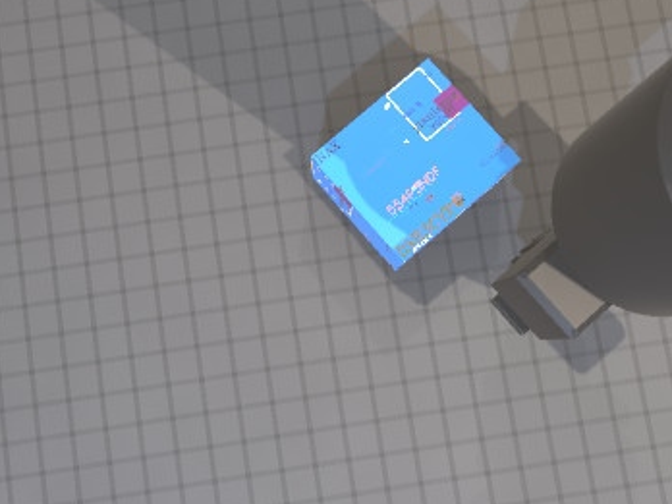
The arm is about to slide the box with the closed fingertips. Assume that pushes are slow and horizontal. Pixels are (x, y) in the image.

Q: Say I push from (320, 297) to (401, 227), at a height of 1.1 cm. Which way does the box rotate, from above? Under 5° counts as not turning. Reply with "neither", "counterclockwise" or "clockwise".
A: counterclockwise
